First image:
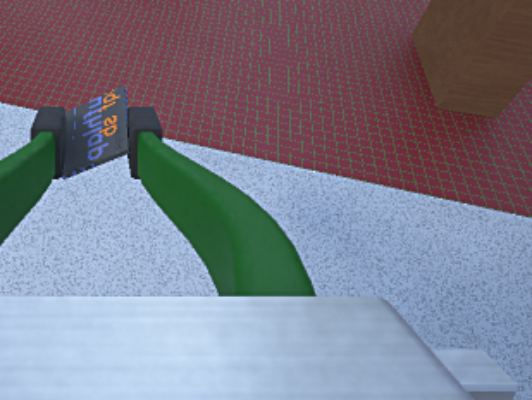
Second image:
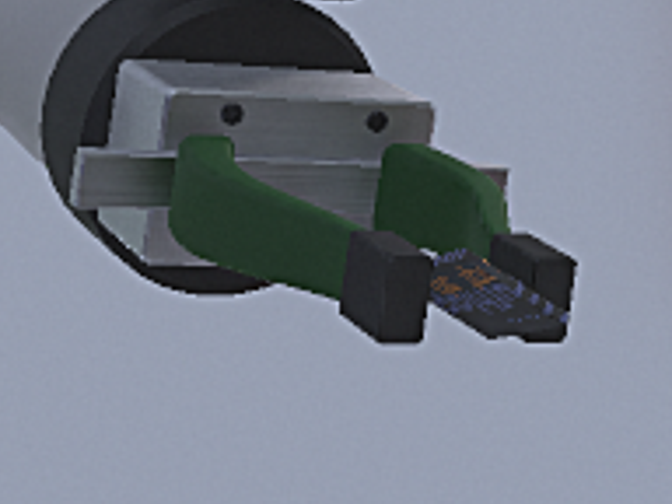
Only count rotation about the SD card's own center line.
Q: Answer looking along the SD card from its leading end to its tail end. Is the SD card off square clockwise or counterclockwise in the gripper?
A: Clockwise

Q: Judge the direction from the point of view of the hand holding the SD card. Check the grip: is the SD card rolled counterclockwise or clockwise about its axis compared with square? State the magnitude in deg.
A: 30° counterclockwise
